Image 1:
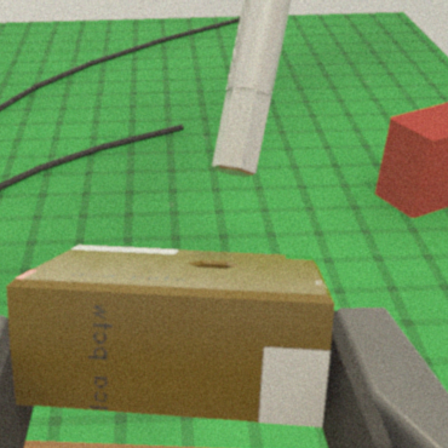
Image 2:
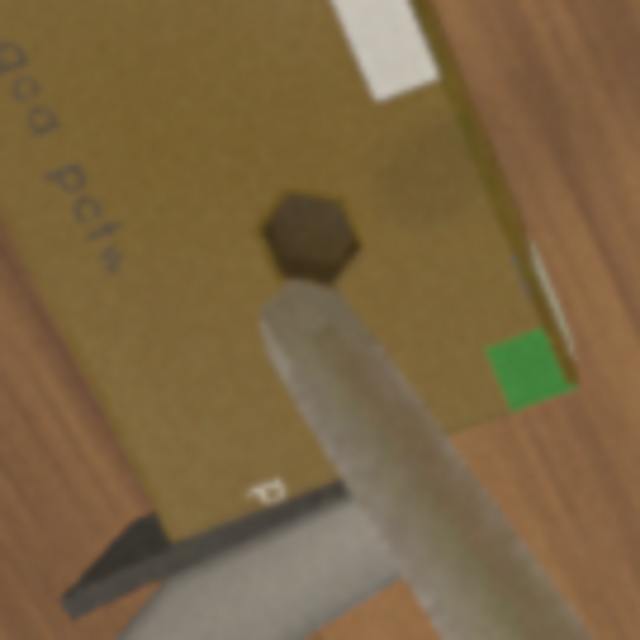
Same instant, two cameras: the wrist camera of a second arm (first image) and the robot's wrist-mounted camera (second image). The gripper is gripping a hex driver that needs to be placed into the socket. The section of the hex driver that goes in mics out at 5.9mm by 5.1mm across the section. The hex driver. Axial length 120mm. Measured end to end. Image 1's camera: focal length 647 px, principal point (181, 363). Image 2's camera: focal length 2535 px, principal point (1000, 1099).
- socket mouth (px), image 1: (213, 264)
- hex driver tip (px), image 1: (233, 172)
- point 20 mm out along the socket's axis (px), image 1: (220, 111)
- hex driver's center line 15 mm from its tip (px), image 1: (256, 54)
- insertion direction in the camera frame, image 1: [-0.03, 0.95, 0.32]
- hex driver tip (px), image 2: (304, 324)
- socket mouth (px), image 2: (310, 241)
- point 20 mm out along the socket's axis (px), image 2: (299, 315)
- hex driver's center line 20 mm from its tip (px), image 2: (378, 434)
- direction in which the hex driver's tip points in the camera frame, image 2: [-0.41, -0.53, 0.74]
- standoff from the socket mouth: 12.4 mm
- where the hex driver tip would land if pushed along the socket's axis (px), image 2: (311, 278)
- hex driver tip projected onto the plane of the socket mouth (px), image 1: (228, 266)
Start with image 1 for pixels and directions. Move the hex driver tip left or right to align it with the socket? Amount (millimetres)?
2.1 mm left
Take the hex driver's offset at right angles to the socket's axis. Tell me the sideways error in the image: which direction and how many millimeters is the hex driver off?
Right, 2.1 mm
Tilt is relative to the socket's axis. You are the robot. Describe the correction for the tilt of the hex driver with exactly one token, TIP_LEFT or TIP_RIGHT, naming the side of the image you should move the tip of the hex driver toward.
TIP_RIGHT
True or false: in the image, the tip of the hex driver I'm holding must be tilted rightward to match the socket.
True
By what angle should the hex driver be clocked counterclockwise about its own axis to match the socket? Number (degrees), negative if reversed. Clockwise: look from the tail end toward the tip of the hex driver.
10.8
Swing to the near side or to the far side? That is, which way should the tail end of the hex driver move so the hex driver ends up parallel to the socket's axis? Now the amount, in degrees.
10.5° to the near side
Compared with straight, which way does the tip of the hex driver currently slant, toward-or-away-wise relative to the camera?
Toward the camera
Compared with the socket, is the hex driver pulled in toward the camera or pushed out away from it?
Pulled in
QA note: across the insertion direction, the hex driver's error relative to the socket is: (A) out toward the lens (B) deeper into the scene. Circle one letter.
A
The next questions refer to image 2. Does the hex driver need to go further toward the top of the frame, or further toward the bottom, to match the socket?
Further toward the top
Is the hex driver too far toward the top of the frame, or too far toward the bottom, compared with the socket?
Too far toward the bottom
